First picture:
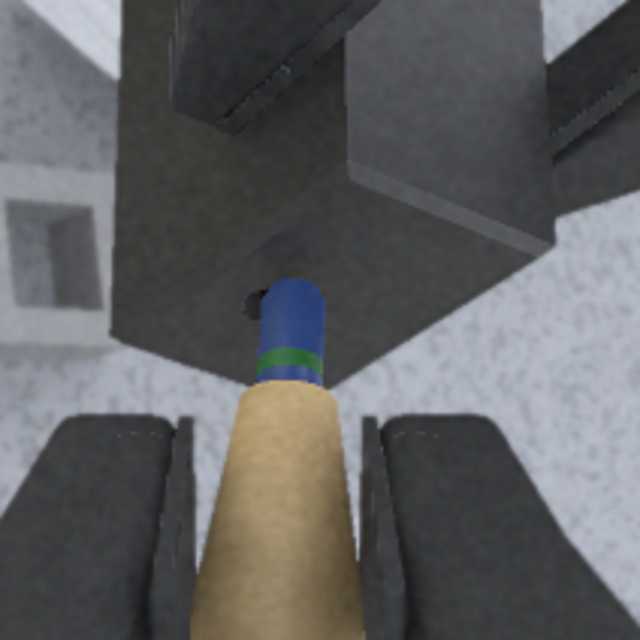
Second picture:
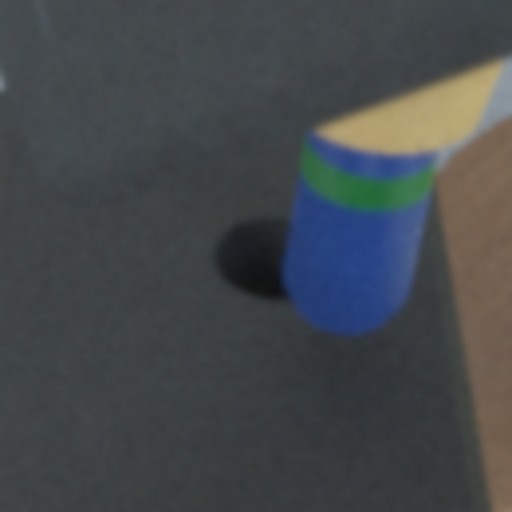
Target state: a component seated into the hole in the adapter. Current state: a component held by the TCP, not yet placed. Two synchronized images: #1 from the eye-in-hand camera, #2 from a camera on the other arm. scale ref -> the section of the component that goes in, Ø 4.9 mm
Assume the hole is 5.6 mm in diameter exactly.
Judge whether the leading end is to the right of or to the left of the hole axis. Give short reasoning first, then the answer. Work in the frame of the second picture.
Leading end at (341, 303), hole at (280, 258)
Gap along the axis ≈ 1.7 mm
Pushed straight in, it lands at (337, 336)
Its miss has a component of 66.2 px to the right
Scale that way ≈ 24.75 px/mm
Offset = 66.2 / 24.75 = 2.7 mm
Answer: Right
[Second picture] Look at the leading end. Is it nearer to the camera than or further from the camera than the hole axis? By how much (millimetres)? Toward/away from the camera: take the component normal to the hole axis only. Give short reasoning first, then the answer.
The second picture: leading end at (341, 303), hole at (280, 258)
The first picture: leading end at (294, 291), hole at (277, 306)
Let g be the gap along the axis, d the offset away from the second picture's camera, and s the offset to the right in the second picture
s ≈ 2.7 mm
In the second picture it looks -1.5 mm out along the axis: 0.79 g + 0.62 d - 0.01 s = -1.5
In the first picture it looks 1.2 mm across the axis (right is positive): -0.69 d - 0.72 s = 1.2
Solving: g = 1.7 mm, d = -4.6 mm
Answer: 4.6 mm nearer
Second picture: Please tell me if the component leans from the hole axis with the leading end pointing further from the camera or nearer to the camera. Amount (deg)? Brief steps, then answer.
If it were straight, the component would be seen about 51° from end-on
It's seen about 53° from end-on
Its rear end leans 53 - 51 = 2° further from the camera, so its leading end points nearer to the camera
Answer: 2° nearer
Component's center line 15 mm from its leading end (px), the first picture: (284, 469)
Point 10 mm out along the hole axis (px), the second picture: (303, 52)
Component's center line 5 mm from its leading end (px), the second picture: (361, 199)
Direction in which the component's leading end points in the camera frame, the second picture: [-0.04, 0.73, 0.68]
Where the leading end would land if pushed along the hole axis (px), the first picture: (294, 272)
